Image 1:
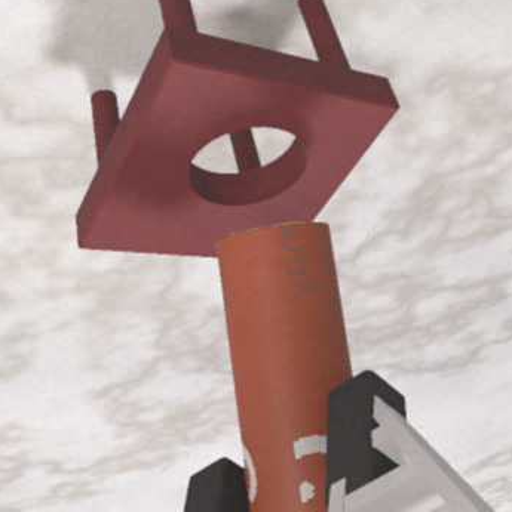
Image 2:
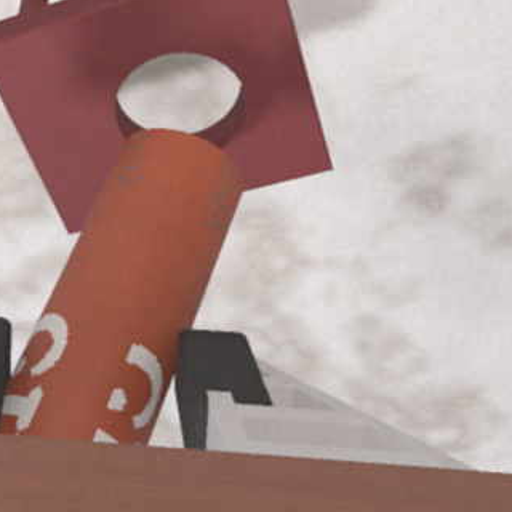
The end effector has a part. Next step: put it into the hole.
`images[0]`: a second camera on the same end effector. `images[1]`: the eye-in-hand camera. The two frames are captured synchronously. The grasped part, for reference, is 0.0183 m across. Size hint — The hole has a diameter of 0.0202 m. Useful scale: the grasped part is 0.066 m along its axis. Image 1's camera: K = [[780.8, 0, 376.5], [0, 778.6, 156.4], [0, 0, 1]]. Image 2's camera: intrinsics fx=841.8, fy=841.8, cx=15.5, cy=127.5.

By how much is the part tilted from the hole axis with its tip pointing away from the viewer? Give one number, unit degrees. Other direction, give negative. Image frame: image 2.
-16
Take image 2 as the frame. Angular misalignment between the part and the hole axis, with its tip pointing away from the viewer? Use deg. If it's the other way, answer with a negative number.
-16
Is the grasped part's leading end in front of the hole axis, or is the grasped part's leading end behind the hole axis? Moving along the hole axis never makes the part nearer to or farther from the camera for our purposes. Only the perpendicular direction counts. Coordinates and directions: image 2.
Behind
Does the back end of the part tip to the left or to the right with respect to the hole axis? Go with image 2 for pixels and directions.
Left
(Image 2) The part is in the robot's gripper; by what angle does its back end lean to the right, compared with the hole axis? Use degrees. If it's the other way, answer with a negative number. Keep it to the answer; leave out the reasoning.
-23
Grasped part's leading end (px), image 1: (272, 231)
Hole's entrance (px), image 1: (249, 168)
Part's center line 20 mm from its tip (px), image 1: (290, 357)
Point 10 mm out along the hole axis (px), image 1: (261, 215)
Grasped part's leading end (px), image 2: (182, 168)
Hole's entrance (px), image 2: (179, 109)
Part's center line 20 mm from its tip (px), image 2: (133, 282)
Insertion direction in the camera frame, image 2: [0.10, -0.56, 0.82]
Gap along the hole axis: 12.3 mm
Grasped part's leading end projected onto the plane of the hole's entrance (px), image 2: (178, 120)
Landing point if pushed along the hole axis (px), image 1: (257, 173)
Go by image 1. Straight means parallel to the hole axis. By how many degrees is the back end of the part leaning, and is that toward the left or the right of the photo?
7°, toward the left.
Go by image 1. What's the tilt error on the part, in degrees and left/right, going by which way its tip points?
7° right
